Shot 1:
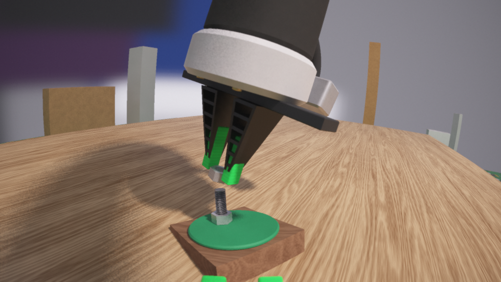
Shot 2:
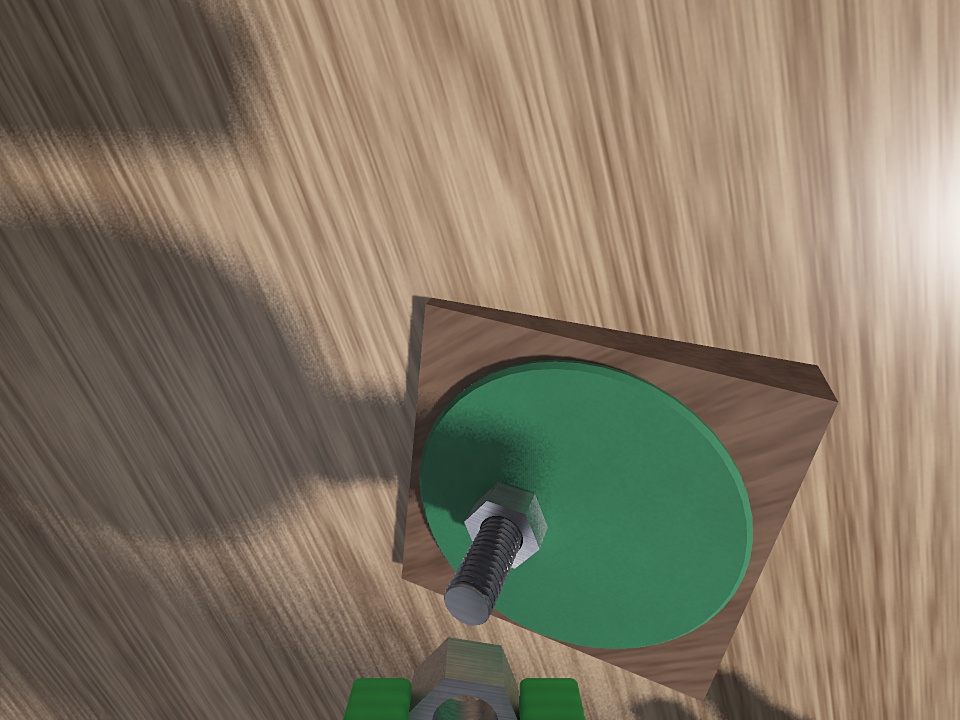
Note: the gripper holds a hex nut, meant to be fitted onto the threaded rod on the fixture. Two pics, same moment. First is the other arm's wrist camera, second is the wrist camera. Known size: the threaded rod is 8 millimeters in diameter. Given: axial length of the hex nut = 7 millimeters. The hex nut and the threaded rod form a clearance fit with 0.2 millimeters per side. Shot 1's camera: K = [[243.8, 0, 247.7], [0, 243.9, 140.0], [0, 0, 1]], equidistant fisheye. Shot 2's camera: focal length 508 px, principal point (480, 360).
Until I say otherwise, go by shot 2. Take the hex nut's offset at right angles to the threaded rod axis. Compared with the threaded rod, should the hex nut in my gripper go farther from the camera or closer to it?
It should go closer to the camera.
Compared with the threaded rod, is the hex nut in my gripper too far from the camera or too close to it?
It's too far from the camera.
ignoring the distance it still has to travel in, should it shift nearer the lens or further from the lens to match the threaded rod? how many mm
nearer the lens, 2.0 mm
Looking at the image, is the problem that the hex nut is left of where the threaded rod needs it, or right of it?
It's right of it.
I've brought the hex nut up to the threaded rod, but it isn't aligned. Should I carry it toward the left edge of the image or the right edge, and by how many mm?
The left edge, 4.3 mm
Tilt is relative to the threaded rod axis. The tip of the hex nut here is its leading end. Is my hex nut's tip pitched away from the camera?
Yes.
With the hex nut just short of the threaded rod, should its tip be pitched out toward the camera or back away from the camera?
Out toward the camera
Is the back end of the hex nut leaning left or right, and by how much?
Right, 17°
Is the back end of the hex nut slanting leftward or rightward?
It slants rightward.
